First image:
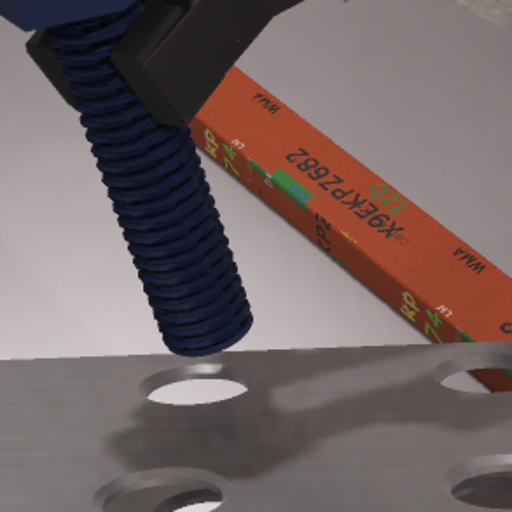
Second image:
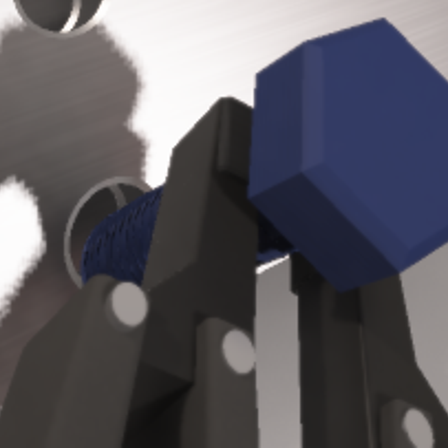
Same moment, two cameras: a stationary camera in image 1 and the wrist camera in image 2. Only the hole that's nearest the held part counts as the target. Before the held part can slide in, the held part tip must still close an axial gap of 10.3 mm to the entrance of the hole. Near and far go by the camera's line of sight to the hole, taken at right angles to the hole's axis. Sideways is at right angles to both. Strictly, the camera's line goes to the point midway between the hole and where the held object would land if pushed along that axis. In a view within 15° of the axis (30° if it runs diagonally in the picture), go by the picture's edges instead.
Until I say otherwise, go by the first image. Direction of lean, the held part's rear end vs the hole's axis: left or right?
left
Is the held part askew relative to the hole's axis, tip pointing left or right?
right
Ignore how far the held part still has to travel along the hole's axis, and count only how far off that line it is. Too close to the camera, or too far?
Too far.
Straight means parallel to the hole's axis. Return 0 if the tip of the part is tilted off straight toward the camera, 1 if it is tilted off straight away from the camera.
1
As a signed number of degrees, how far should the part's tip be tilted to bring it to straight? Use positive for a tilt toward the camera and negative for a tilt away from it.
+13°
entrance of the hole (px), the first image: [196, 383]
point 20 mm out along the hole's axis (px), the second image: [149, 246]
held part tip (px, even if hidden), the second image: [122, 264]
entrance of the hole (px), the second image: [118, 236]
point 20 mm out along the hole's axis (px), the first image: [188, 293]
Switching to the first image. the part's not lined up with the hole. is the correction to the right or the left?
to the left
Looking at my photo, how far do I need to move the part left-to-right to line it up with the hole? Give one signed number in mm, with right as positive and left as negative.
-3.7 mm
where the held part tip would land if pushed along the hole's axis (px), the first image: [213, 377]
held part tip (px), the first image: [210, 332]
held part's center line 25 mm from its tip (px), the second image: [178, 236]
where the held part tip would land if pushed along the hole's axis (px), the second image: [107, 258]
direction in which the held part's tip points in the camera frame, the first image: [0.21, 0.79, 0.58]
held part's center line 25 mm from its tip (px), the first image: [173, 230]
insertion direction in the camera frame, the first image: [0.02, 0.93, 0.36]
